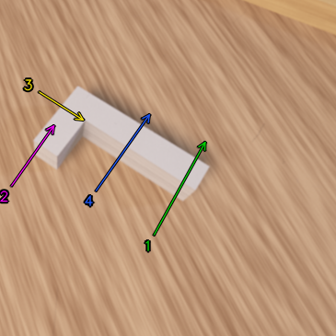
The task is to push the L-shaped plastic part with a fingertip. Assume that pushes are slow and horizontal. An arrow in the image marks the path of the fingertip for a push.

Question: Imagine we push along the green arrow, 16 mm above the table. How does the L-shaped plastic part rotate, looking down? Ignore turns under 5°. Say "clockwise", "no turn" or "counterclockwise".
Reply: counterclockwise
